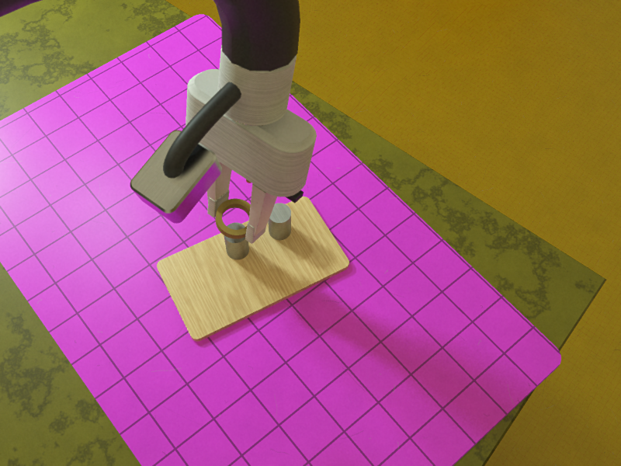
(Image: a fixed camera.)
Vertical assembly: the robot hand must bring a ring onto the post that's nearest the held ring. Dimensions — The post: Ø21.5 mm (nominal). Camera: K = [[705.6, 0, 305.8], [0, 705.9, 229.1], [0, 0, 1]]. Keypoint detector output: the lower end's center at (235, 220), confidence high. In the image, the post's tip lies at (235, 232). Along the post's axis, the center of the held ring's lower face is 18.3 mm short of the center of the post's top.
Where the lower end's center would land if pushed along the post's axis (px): (236, 231)
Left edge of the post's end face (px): (223, 234)
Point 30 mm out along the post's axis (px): (233, 215)
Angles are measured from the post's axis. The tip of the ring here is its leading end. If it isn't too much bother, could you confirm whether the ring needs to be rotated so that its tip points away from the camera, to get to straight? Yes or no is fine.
No
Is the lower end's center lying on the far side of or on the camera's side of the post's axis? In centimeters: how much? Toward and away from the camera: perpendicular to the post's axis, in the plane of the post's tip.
0.17 cm to the far side
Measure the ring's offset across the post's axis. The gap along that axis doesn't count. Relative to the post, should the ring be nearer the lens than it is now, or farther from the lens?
Nearer
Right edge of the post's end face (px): (247, 231)
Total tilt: 10°
